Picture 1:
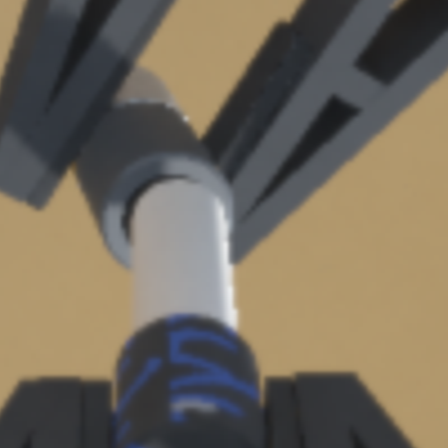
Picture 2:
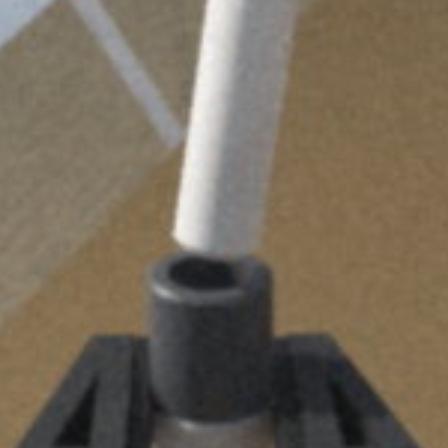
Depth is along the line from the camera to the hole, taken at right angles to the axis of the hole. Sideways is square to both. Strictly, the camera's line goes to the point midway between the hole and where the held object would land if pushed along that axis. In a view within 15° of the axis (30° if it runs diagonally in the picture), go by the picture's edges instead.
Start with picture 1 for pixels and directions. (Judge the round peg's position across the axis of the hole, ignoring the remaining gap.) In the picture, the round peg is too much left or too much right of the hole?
Too much right

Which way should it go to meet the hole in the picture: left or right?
Left

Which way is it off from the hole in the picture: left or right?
Right

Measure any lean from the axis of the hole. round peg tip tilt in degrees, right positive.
10

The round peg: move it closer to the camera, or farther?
Farther

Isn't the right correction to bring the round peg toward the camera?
No

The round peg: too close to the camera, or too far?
Too close
